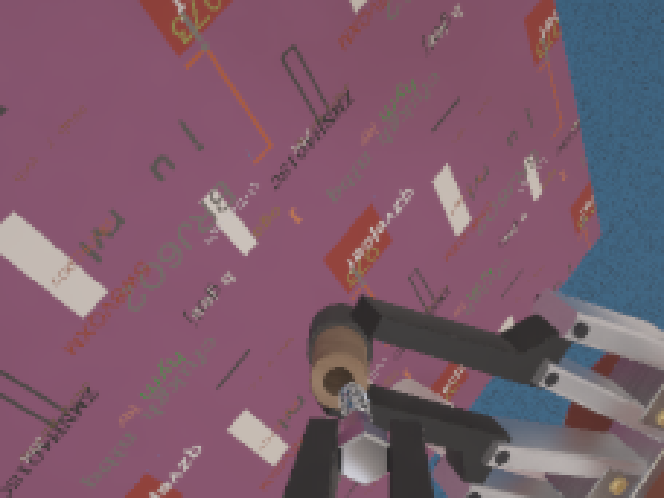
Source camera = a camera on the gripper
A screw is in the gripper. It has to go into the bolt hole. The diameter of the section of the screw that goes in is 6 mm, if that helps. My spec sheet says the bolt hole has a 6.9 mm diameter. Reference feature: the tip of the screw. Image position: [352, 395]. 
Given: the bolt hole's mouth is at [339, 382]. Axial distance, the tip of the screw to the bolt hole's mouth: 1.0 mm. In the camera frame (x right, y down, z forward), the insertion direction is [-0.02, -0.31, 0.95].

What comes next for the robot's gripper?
Swing the screw's back end 4° to the left, pivoting on its tip. Move the screw 3 mm to the left and 3 mm toward the viewer. Then slide it straight in.

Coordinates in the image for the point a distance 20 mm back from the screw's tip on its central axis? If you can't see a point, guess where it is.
[359, 434]

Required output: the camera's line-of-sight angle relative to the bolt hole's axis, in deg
22

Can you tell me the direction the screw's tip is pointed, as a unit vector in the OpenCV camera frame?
[-0.08, -0.30, 0.95]

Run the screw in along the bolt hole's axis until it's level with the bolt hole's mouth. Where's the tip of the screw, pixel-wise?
[352, 393]

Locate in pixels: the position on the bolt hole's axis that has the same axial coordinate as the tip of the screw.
[339, 383]

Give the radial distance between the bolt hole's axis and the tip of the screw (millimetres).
4
